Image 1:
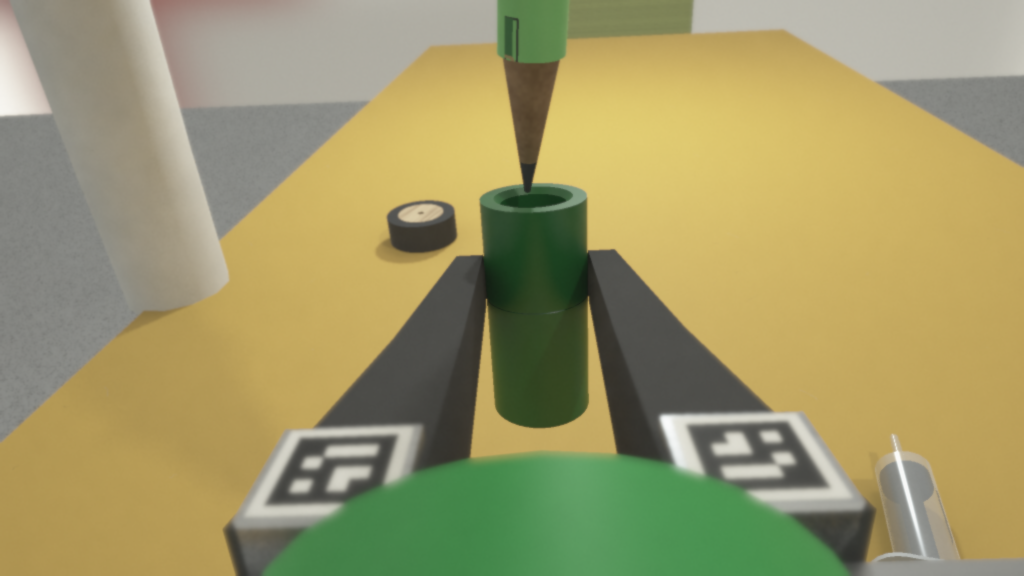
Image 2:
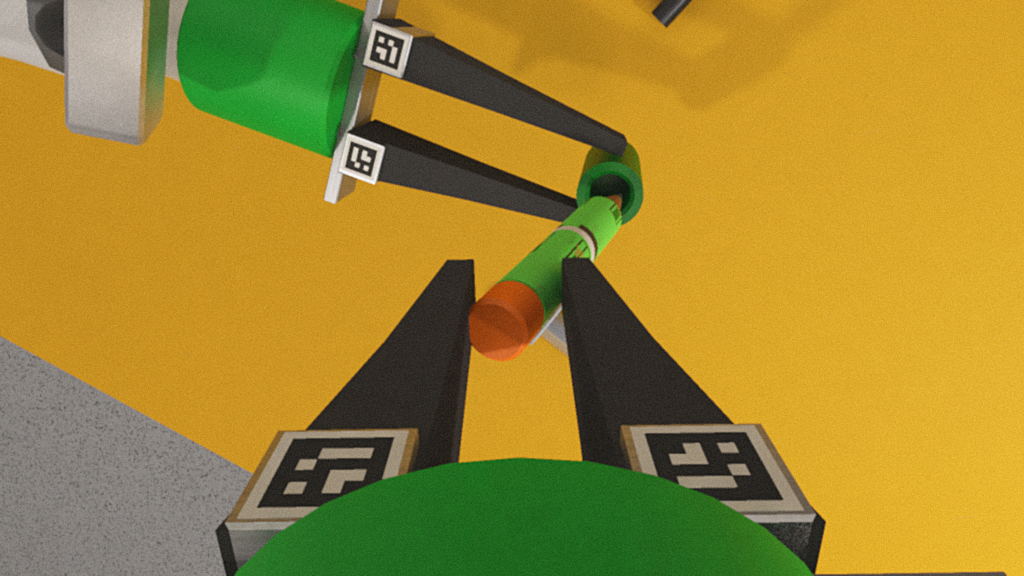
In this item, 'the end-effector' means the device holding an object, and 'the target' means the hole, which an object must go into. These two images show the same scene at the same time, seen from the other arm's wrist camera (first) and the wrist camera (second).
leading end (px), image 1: (527,191)
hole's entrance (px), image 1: (533,196)
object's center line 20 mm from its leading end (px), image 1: (529,116)
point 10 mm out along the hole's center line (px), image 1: (531,157)
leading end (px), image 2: (620,195)
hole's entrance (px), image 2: (609,195)
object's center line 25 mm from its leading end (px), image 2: (606,211)
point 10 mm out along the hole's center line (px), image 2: (609,201)
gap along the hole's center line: 0.3 mm
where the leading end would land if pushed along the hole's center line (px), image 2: (620,195)
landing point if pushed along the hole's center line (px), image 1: (527,192)

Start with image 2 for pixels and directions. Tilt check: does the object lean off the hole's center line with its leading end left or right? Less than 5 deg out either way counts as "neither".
right

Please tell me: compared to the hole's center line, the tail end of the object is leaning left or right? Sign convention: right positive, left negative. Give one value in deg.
-11.9

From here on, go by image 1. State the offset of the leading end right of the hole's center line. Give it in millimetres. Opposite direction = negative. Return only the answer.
-1.4

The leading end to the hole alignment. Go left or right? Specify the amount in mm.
1.4 mm right

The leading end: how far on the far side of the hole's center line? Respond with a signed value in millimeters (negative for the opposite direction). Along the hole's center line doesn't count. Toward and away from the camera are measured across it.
4.1
